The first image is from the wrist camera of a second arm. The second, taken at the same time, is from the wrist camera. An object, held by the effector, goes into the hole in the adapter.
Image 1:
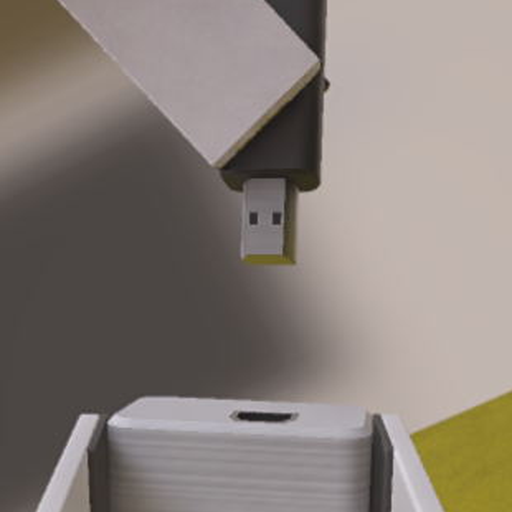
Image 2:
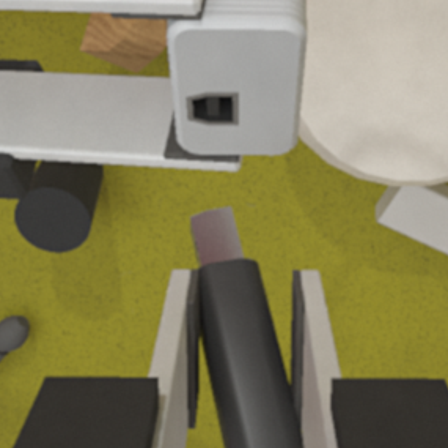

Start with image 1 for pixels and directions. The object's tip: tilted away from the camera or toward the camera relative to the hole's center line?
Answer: Toward
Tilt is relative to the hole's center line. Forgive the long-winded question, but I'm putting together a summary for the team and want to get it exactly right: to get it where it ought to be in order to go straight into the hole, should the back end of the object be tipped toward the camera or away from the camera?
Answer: Toward
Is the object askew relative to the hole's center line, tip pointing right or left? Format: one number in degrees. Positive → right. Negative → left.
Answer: -1
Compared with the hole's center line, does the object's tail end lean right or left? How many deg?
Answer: Right, 1°
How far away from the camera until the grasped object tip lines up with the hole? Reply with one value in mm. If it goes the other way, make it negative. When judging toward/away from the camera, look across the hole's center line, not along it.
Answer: 0.0
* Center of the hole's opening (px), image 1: [263, 417]
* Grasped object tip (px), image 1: [267, 260]
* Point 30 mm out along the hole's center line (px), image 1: [268, 222]
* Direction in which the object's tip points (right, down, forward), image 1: [-0.04, 1.00, -0.07]
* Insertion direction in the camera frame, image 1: [-0.02, 0.99, 0.15]
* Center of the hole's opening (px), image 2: [212, 109]
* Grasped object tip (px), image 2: [210, 220]
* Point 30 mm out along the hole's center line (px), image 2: [209, 249]
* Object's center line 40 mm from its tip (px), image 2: [260, 432]
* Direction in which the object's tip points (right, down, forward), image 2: [-0.22, -0.86, 0.46]
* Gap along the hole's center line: 24.2 mm
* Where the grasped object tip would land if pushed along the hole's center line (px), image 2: [212, 109]
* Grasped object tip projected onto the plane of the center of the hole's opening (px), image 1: [263, 417]
